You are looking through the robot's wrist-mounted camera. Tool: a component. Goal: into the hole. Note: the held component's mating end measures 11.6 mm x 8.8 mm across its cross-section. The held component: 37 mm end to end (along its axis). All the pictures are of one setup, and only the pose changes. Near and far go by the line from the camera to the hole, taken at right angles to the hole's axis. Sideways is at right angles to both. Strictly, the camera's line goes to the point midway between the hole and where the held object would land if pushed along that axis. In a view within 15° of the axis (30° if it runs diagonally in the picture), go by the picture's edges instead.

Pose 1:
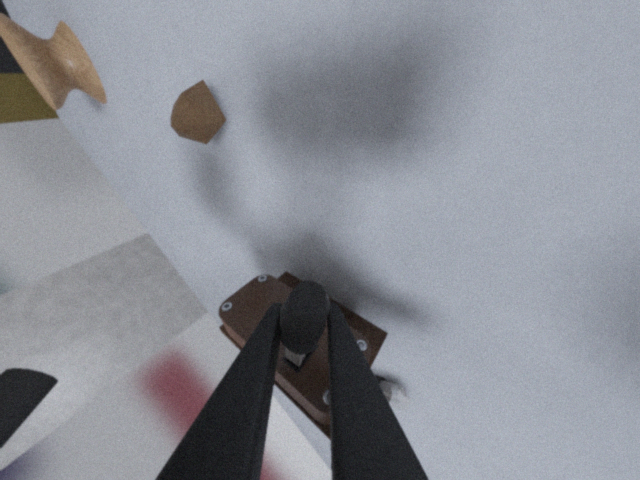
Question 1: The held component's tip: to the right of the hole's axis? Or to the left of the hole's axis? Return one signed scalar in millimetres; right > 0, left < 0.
0

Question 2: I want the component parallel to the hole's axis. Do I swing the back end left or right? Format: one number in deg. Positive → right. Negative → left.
-6.3

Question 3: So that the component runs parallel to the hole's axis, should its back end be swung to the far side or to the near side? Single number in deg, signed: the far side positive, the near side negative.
2.8

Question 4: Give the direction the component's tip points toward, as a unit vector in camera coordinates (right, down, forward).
[-0.12, 0.76, 0.63]

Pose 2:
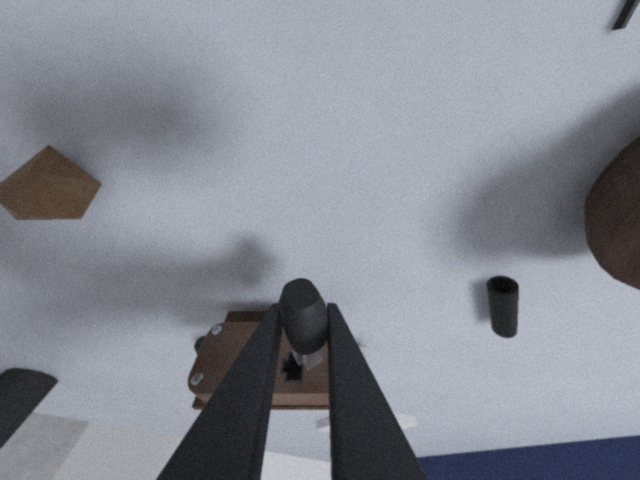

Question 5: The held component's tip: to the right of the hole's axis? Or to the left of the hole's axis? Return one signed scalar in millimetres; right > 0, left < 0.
6

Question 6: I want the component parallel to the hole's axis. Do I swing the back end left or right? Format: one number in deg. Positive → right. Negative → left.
1.1

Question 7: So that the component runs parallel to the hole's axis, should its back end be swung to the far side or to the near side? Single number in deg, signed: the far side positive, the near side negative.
-3.2

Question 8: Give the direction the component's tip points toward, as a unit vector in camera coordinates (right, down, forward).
[0.03, 0.82, 0.58]

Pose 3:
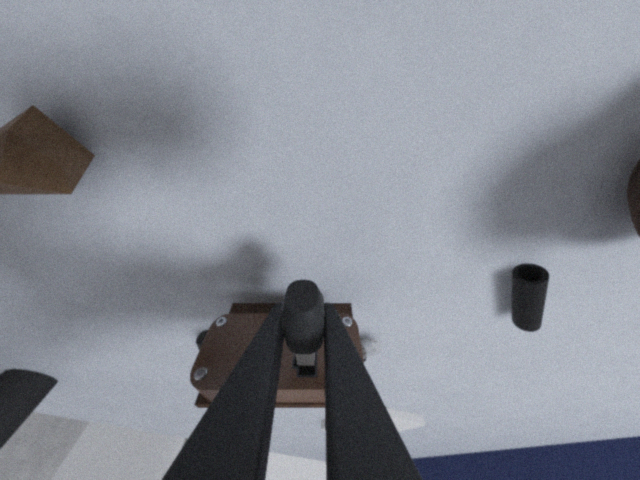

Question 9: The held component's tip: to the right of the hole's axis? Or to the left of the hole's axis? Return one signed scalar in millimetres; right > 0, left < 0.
0

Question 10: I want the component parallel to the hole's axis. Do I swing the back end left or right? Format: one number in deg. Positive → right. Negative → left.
0.0

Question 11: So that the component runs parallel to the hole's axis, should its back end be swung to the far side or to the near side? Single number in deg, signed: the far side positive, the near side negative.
0.0

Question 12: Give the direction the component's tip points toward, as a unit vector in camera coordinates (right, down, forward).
[0.00, 0.79, 0.62]

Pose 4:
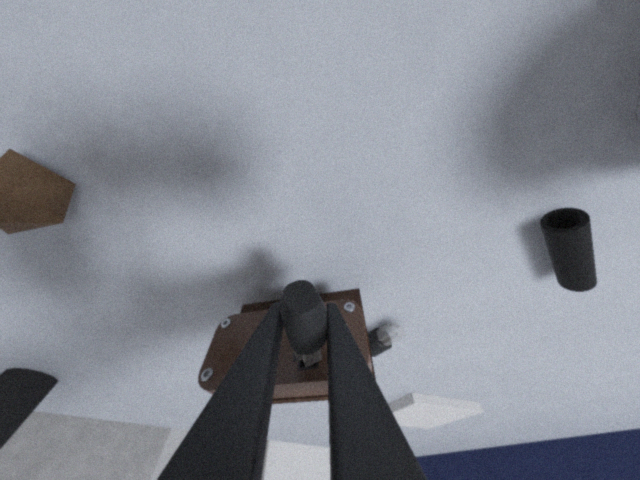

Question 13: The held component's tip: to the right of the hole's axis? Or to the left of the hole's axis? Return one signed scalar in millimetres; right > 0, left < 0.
0

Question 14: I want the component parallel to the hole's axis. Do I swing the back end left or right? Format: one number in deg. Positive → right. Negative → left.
-9.7

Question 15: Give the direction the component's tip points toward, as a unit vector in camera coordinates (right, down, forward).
[0.02, 0.78, 0.63]

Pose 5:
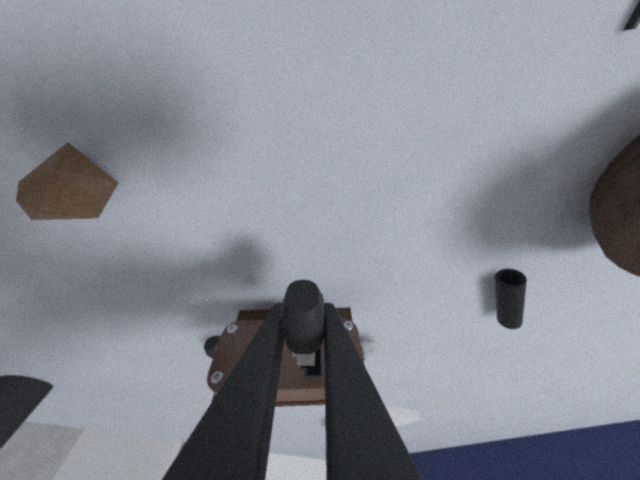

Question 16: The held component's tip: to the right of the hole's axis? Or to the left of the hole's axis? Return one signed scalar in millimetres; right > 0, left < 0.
-3

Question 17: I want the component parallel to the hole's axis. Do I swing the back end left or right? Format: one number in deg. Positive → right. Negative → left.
0.2

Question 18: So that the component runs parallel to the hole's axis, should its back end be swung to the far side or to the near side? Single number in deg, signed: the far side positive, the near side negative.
0.0

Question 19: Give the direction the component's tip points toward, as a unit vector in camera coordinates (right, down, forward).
[0.00, 0.79, 0.62]

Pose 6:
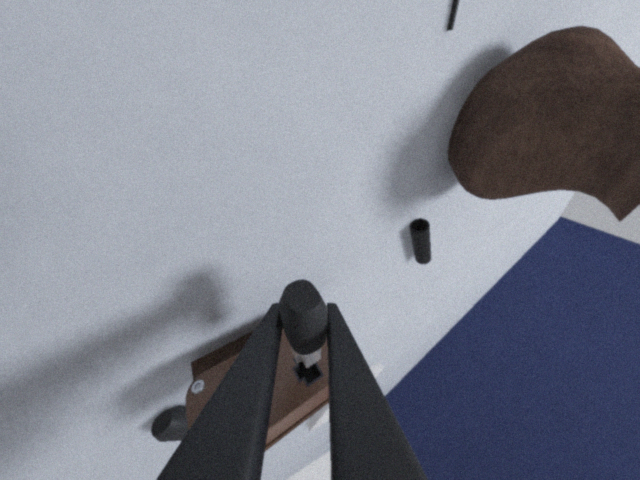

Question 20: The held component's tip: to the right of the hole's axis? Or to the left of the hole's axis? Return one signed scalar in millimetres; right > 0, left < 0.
0

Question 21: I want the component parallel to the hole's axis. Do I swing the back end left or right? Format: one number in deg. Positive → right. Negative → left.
0.2

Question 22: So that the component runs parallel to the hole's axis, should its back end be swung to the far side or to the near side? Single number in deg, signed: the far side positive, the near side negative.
-0.3

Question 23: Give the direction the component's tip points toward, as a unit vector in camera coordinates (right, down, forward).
[0.00, 0.79, 0.62]

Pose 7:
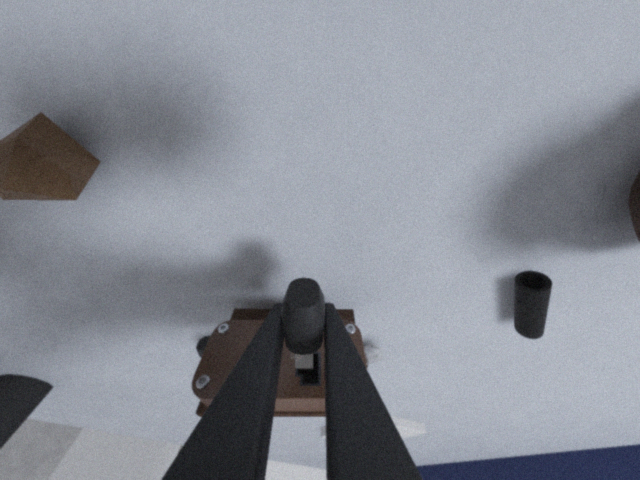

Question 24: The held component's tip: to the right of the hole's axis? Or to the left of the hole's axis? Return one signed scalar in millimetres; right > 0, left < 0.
-2

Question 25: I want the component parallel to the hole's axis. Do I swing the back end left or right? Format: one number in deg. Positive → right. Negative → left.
-1.4

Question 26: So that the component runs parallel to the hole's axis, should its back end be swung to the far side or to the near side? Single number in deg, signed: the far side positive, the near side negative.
-2.4

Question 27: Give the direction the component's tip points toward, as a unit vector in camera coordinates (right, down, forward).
[-0.03, 0.82, 0.57]

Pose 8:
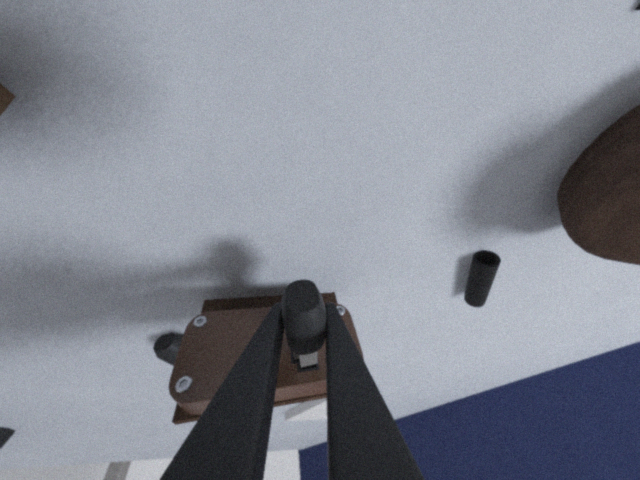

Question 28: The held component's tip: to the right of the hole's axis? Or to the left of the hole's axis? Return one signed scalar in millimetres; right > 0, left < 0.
0

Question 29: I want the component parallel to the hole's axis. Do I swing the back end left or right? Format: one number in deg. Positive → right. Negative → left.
8.7

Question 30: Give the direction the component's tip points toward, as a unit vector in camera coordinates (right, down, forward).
[0.00, 0.79, 0.62]
